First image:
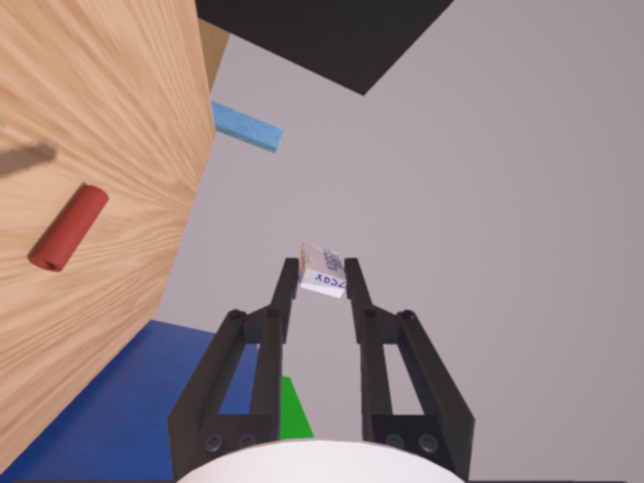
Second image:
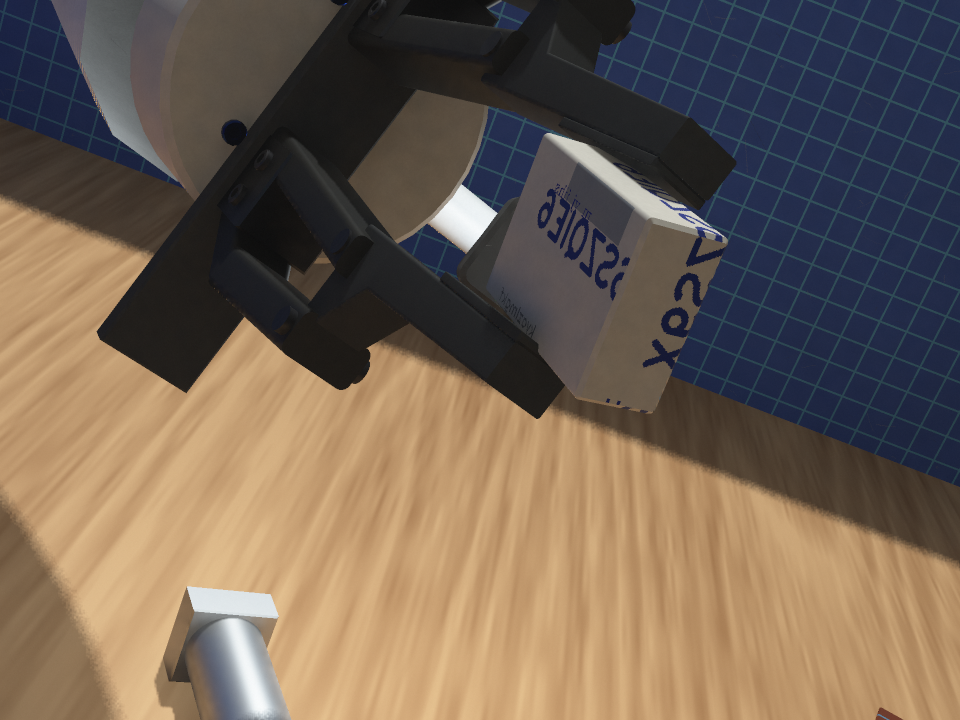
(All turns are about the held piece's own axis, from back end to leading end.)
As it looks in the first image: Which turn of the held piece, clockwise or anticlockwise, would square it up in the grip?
Anticlockwise
